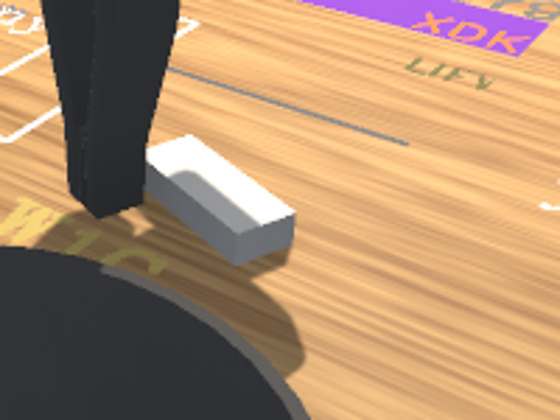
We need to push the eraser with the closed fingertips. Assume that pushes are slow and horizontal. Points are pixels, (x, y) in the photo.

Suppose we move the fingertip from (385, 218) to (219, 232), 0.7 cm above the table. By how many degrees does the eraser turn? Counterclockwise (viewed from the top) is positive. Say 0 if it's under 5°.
-48
